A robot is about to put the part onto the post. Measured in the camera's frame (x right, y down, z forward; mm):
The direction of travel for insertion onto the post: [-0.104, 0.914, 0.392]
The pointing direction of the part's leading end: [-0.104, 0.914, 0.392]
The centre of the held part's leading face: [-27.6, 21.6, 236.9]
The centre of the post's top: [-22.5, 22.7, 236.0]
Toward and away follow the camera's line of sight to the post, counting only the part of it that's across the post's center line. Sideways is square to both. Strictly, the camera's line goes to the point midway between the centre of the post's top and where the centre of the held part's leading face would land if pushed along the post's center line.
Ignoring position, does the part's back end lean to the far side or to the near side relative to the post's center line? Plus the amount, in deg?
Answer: 0°
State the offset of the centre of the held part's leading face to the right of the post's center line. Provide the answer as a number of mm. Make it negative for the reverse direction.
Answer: -5.0
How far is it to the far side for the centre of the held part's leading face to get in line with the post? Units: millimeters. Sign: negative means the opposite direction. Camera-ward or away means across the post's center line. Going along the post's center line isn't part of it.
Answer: -1.6
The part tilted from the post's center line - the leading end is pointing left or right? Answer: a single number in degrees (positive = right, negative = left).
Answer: 0
